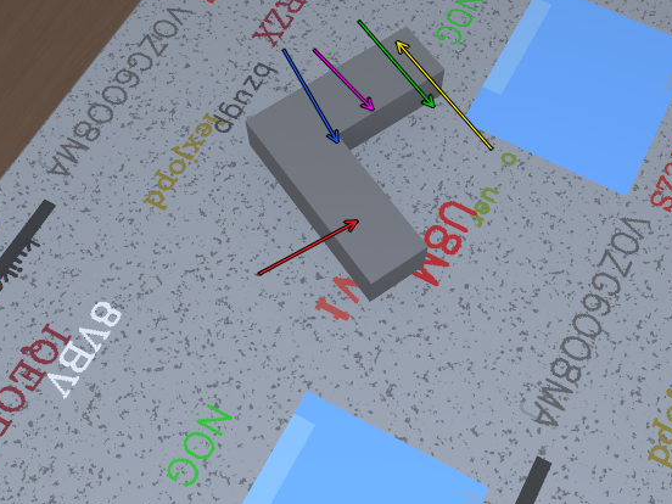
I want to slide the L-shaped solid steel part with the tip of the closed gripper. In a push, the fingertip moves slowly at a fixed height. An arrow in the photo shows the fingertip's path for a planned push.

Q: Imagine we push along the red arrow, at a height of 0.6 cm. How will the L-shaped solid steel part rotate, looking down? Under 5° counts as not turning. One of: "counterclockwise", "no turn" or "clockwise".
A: counterclockwise
